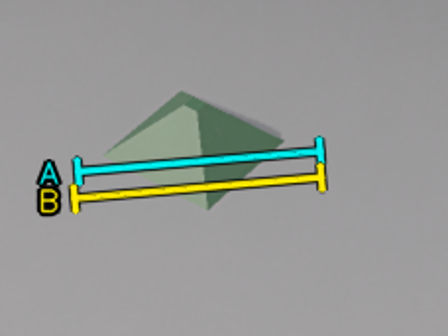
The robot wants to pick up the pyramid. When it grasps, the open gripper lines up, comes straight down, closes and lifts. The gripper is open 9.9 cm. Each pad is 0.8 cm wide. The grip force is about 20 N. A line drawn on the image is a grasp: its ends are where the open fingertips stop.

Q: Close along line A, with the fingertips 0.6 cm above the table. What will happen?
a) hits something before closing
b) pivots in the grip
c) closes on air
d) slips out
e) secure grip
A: d
